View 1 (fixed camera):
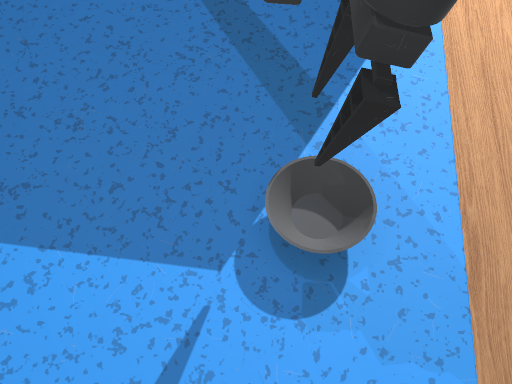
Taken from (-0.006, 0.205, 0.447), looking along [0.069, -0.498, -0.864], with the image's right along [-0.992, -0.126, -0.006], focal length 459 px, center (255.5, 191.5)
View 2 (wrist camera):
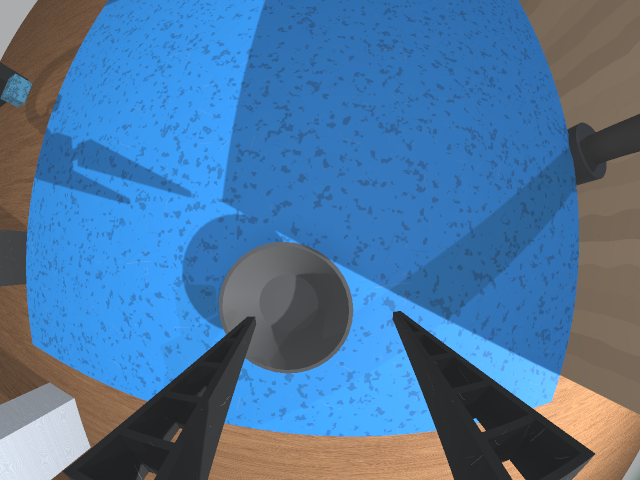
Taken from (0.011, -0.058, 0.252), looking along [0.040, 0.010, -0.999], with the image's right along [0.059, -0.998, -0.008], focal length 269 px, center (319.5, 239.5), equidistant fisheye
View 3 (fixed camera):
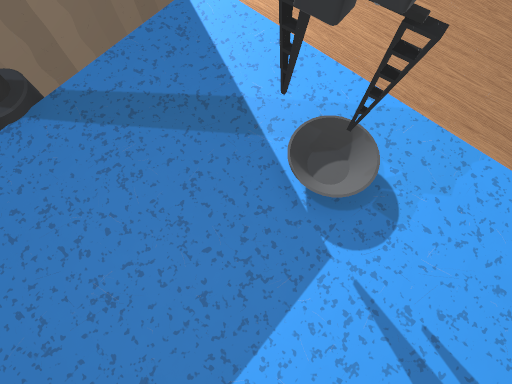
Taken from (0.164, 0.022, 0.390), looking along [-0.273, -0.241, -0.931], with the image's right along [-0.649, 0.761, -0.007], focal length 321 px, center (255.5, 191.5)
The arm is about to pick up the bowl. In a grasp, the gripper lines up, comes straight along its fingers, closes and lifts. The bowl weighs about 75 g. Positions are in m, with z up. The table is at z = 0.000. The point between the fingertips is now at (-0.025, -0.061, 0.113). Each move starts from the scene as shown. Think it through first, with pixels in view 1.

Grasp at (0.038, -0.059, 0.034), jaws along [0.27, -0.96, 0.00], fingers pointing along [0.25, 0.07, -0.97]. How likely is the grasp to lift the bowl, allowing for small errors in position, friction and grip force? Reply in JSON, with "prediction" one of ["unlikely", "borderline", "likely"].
Open fingertips: (243, 142) and (253, 199)
Their height above the table: 0.034 m
Way in: clear.
Between the pads: nothing. They close 0.010 m to the side of it.
Answer: {"prediction": "unlikely"}

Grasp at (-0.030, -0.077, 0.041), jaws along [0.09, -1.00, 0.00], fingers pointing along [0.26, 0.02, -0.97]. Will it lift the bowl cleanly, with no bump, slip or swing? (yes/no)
Open fingertips: (315, 188) and (312, 131)
Their height above the table: 0.041 m
Way in: clear.
Between the pads: nothing. They close 0.005 m short of it.
Answer: no
